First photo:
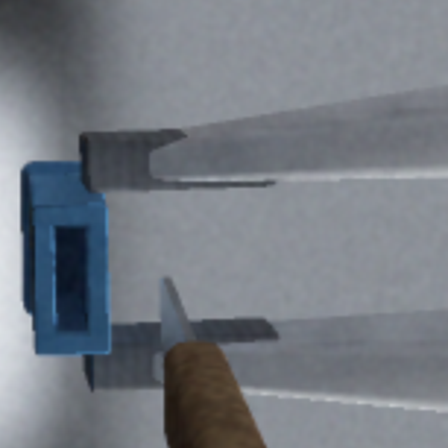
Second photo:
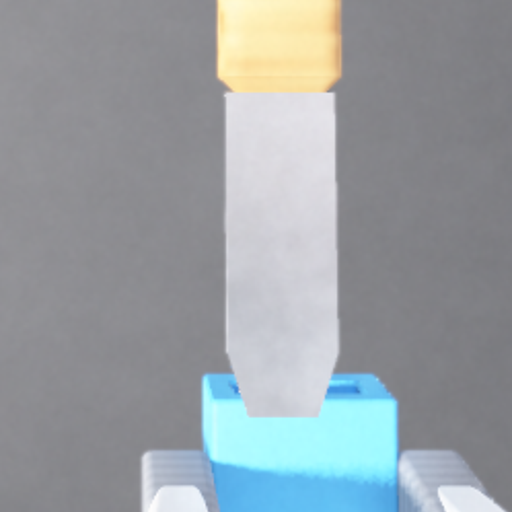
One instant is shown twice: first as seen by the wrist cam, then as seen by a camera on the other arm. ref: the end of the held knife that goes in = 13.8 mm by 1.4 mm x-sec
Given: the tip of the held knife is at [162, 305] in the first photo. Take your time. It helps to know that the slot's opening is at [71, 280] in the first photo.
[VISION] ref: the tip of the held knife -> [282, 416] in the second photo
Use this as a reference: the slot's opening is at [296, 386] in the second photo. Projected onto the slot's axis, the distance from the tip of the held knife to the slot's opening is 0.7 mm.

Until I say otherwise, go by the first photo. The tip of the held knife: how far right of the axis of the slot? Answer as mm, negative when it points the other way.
+13.3
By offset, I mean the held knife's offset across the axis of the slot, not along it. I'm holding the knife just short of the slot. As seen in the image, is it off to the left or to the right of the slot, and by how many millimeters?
To the right, 13.3 mm
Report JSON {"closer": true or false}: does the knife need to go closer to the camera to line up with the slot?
{"closer": true}
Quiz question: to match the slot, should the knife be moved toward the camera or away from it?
Toward it
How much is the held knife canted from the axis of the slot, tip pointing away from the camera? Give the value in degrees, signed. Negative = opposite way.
+0.1
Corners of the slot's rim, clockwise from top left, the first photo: [54, 228], [85, 227], [87, 333], [56, 333]
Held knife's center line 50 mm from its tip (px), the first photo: [202, 418]
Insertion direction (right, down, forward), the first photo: [-0.01, -0.02, 1.00]
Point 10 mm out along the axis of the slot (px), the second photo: [295, 313]
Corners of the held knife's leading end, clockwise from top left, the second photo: [247, 415], [317, 416], [318, 417], [248, 417]
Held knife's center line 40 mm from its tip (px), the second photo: [279, 96]
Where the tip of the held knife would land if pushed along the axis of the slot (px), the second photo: [282, 422]
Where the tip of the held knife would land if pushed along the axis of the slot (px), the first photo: [161, 304]
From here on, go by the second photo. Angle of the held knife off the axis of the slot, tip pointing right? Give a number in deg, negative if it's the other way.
0.0
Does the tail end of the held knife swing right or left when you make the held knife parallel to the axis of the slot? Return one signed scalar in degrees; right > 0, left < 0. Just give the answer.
0.0
